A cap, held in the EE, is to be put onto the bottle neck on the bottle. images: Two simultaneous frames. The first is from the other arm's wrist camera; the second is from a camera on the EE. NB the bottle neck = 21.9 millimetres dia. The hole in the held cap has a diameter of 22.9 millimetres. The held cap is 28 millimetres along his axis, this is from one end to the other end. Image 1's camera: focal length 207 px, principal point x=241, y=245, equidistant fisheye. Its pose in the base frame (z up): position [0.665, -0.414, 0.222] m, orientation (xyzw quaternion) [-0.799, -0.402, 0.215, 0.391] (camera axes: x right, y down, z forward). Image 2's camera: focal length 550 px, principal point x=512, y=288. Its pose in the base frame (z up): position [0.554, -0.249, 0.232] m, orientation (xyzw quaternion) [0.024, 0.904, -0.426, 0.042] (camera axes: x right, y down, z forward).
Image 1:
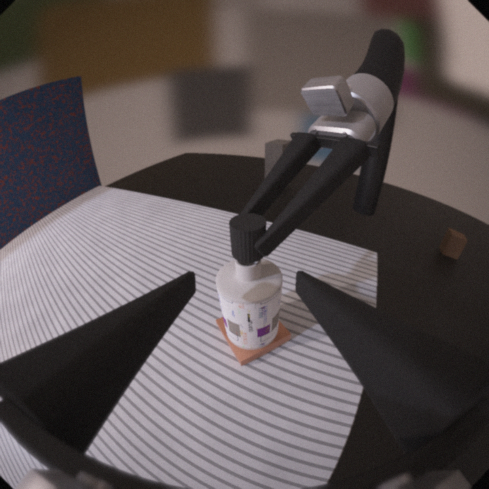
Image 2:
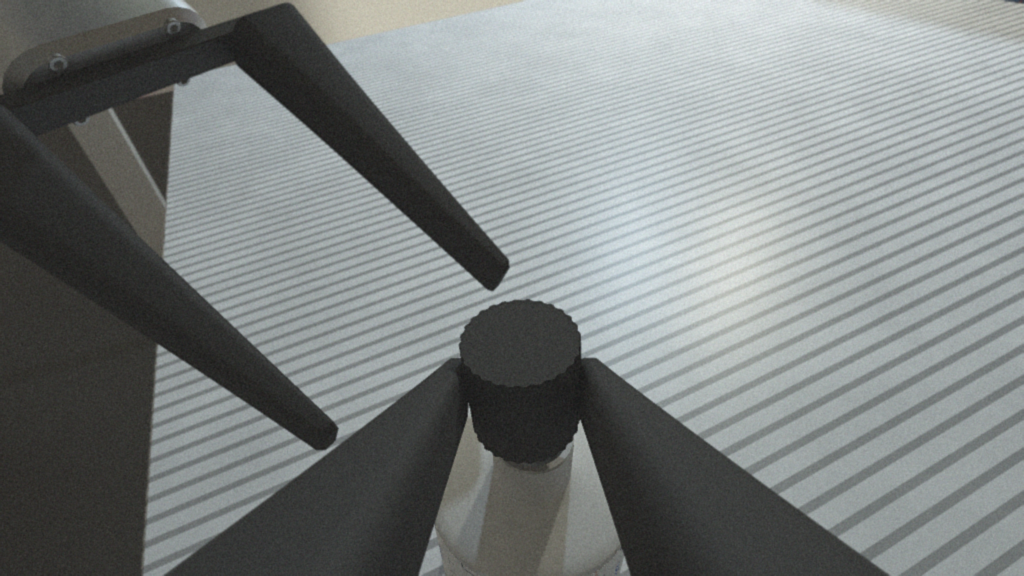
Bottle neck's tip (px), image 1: x=247, y=259
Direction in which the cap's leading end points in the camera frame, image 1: [0.04, 0.82, 0.58]
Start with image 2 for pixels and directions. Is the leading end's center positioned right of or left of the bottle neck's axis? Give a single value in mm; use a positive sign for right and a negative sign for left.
-2
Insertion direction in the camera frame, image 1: [0.07, 0.84, 0.54]
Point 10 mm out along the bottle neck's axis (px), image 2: x=533, y=412
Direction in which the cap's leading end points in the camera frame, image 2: [0.06, 0.77, 0.64]
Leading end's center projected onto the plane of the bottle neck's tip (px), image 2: x=525, y=435
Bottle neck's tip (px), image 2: x=532, y=436
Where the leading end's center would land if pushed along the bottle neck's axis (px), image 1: x=249, y=260
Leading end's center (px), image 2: x=525, y=416
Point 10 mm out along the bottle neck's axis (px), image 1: x=247, y=249
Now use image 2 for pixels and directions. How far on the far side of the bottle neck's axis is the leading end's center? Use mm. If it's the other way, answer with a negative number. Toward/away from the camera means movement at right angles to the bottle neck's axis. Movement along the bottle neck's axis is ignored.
0
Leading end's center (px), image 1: x=248, y=252
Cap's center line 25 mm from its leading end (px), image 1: x=247, y=225
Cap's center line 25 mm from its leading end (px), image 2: x=520, y=348
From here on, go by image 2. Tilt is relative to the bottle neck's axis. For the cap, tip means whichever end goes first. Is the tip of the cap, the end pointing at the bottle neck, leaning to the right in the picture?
Yes
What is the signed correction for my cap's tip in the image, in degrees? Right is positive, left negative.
-3°
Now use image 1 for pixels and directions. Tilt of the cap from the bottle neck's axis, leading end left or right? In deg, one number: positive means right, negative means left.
-1
